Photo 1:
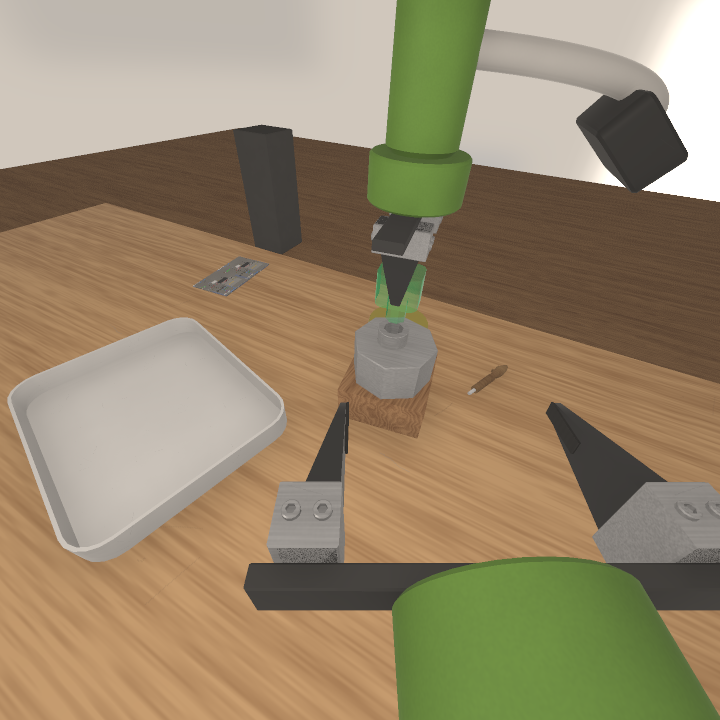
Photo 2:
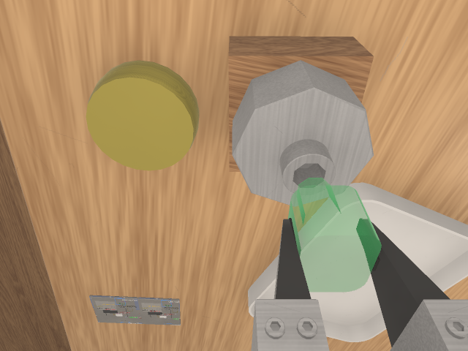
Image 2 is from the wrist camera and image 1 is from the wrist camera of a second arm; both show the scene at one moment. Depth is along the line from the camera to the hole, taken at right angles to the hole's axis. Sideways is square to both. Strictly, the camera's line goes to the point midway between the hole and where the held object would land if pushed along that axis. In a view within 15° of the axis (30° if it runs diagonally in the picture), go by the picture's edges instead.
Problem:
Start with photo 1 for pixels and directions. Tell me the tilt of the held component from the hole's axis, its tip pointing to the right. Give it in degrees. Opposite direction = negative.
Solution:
0.0
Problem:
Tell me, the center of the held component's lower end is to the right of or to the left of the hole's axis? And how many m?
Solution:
0.000 m
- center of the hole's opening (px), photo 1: [393, 328]
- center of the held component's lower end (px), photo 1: [395, 318]
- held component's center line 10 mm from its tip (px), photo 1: [396, 307]
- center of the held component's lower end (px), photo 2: [313, 189]
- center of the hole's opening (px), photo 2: [309, 176]
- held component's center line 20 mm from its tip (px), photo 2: [322, 220]
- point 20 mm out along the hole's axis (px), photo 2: [317, 204]
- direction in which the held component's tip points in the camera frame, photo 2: [0.00, -0.62, 0.79]
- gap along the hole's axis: 0.010 m
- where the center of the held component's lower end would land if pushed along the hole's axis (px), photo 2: [309, 176]
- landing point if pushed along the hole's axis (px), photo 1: [393, 328]
